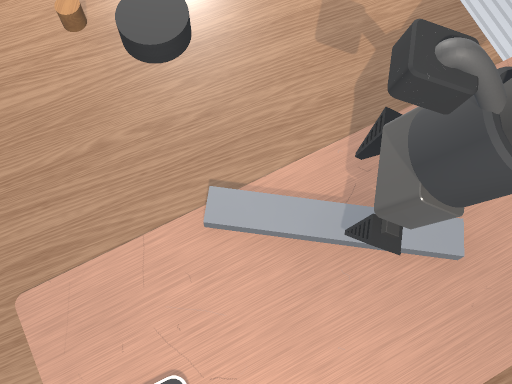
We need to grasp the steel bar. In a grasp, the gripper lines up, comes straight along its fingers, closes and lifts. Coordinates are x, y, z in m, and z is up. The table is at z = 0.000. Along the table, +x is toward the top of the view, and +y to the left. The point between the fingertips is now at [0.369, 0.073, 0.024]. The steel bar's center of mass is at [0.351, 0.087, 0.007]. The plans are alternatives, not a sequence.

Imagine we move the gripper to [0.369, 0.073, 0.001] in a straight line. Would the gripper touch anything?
Yes

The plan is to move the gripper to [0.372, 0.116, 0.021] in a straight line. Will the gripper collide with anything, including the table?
No

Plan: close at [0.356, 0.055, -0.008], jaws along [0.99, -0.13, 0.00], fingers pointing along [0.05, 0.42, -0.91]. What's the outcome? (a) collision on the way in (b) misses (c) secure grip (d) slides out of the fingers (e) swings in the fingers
a

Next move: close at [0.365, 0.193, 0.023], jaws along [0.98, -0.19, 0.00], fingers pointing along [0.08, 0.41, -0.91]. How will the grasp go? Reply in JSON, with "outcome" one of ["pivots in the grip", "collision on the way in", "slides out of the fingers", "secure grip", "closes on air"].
{"outcome": "closes on air"}

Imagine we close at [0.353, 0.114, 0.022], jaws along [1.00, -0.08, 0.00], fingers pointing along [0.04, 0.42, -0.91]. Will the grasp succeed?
No

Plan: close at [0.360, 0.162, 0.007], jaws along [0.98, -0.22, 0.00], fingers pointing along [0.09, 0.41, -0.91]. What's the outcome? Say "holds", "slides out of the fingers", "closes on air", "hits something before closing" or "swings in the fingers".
swings in the fingers
